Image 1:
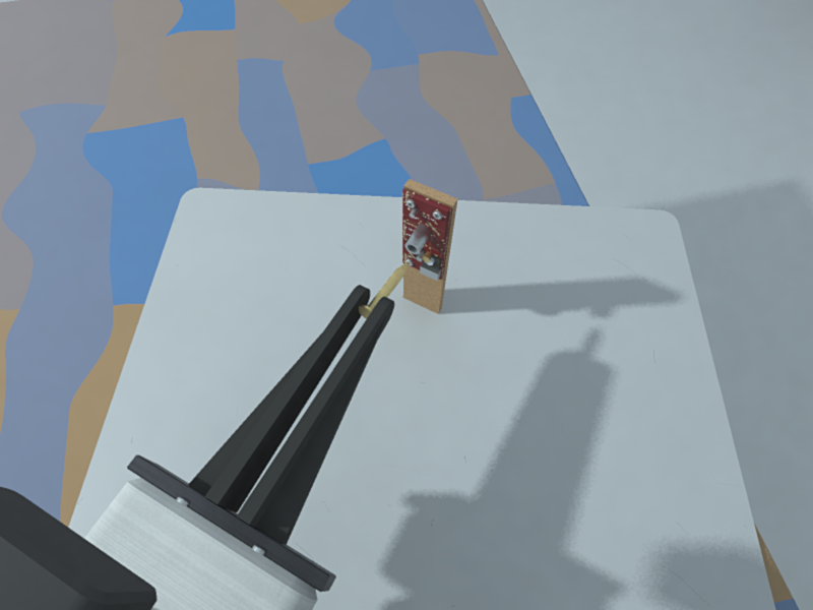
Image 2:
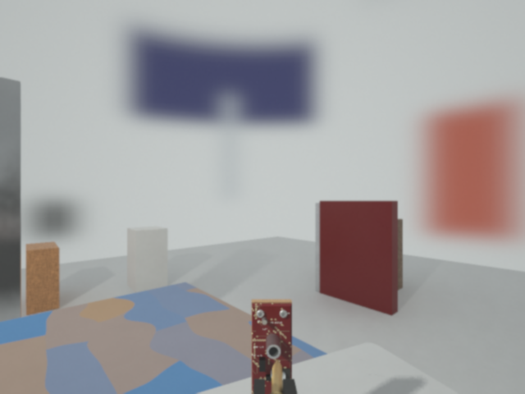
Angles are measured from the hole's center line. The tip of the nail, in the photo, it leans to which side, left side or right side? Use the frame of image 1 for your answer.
right
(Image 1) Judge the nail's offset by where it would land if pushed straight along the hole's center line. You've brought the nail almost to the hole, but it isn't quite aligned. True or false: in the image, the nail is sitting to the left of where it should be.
False
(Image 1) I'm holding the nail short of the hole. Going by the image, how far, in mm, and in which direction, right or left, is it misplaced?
1.8 mm, right
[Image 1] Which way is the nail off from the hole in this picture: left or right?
right
